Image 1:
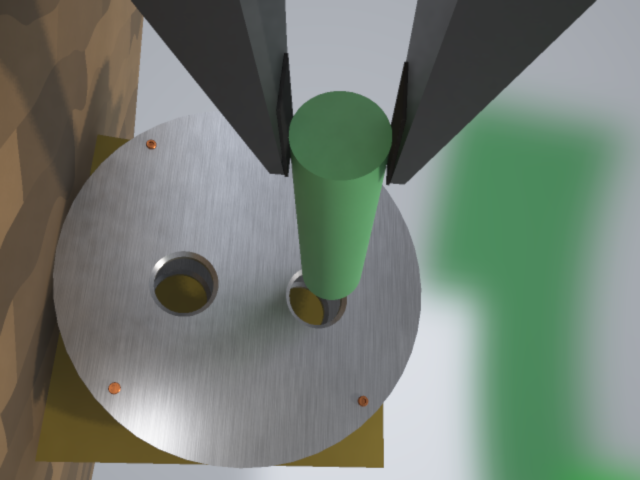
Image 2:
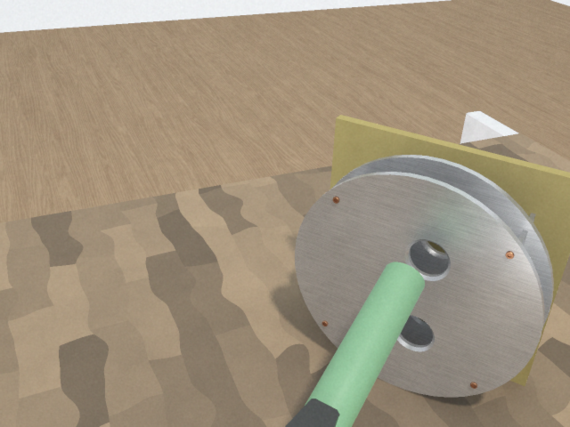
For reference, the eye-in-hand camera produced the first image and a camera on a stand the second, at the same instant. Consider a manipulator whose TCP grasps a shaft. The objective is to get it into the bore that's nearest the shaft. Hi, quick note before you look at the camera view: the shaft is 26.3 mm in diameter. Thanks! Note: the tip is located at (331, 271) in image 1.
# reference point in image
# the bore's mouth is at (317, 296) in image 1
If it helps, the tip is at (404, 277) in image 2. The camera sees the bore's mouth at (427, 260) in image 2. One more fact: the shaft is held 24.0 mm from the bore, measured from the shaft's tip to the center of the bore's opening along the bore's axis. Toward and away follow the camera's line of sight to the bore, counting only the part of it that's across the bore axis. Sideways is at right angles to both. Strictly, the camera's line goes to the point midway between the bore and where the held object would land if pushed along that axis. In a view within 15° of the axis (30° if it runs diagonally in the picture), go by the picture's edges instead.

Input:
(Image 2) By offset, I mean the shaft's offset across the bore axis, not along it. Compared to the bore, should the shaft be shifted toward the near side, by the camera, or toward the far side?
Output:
Toward the near side, 2 mm.
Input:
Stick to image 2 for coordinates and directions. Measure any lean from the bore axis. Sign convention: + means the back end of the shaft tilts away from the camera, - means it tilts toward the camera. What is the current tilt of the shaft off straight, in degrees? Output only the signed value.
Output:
+16
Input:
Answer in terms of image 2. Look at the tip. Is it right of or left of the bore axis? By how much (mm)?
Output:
left, 5 mm
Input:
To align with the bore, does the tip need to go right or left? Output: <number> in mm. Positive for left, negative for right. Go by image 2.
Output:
-5
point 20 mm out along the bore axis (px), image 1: (329, 286)
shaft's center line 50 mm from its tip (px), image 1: (334, 228)
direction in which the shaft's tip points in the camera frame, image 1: [0.00, 0.36, 0.93]
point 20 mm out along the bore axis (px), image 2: (416, 276)
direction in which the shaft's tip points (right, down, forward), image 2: [0.50, -0.66, 0.56]
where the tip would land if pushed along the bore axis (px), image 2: (418, 258)
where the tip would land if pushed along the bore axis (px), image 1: (316, 285)
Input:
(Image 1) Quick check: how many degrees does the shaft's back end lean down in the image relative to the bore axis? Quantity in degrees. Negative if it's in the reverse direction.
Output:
-1
